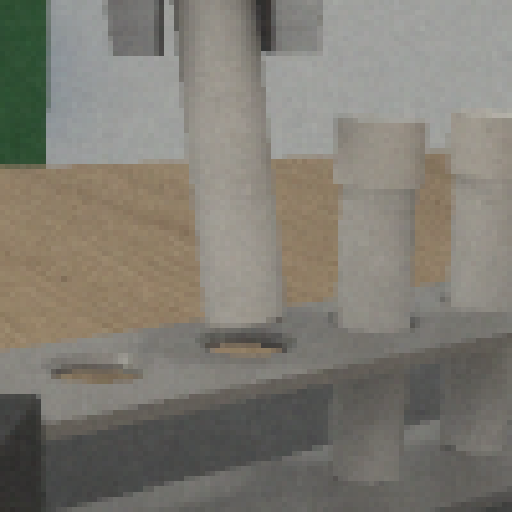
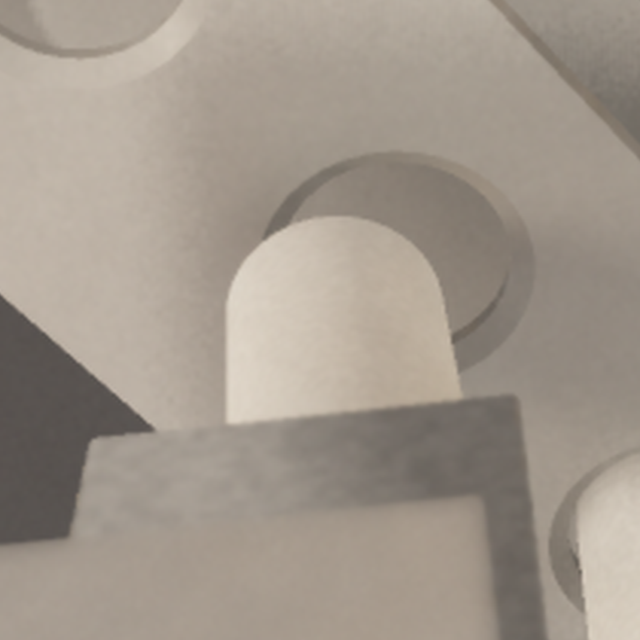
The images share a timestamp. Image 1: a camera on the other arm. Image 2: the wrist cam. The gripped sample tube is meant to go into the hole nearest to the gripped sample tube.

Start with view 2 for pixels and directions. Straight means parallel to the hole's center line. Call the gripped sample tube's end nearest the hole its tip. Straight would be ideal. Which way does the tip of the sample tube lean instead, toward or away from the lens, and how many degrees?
Away from the lens, 8°
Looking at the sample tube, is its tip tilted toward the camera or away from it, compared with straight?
away
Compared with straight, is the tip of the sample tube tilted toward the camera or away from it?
The tip is tilted 8° away from the camera.
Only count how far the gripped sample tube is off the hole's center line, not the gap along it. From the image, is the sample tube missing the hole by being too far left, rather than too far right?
Yes
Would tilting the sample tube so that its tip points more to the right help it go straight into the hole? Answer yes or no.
yes
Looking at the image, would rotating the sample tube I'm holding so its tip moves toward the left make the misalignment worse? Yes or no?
Yes
